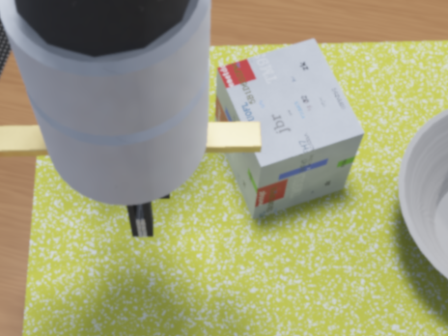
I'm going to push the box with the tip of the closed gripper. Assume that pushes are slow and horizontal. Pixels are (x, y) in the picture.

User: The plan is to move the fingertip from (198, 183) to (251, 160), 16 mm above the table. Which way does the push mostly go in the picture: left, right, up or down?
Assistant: right

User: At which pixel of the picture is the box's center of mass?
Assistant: (282, 130)

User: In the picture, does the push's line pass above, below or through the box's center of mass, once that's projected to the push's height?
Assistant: Through it

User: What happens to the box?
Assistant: It slides along with almost no turn.
